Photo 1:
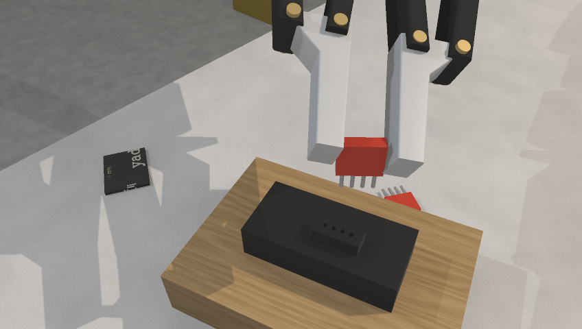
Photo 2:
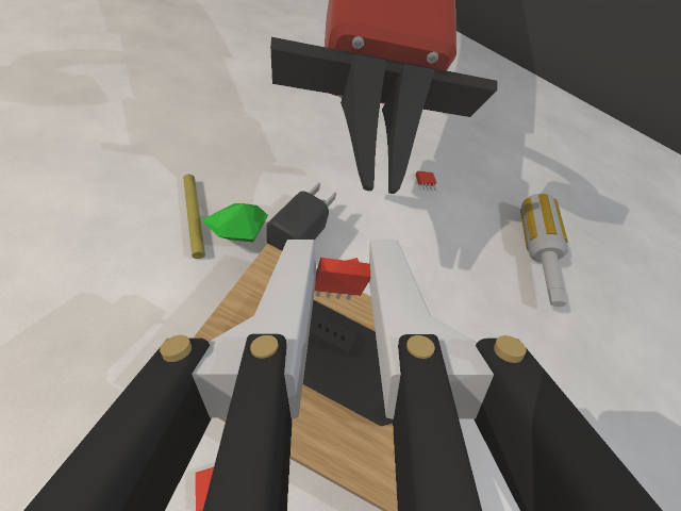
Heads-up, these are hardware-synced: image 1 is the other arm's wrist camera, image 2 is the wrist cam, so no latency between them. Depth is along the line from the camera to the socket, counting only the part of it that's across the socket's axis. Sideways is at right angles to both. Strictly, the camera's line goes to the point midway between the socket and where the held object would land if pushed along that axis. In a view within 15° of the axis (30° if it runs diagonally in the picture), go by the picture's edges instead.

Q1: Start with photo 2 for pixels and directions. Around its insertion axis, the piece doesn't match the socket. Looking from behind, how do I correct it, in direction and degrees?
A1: Clockwise by 23.7°
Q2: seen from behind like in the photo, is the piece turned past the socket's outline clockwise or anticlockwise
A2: anticlockwise
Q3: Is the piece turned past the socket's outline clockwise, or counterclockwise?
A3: counterclockwise
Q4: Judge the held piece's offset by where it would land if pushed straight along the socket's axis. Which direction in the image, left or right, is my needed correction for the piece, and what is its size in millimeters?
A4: Right, 5 mm
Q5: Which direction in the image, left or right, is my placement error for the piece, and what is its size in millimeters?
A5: Left, 5 mm
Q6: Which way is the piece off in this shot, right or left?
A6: It's off to the left.
